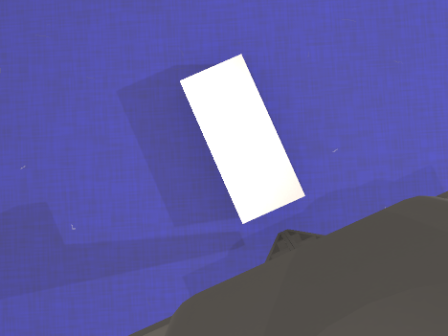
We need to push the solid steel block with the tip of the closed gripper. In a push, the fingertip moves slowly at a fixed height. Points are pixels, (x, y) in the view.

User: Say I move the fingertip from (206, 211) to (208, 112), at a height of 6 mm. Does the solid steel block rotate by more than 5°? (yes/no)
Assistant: yes
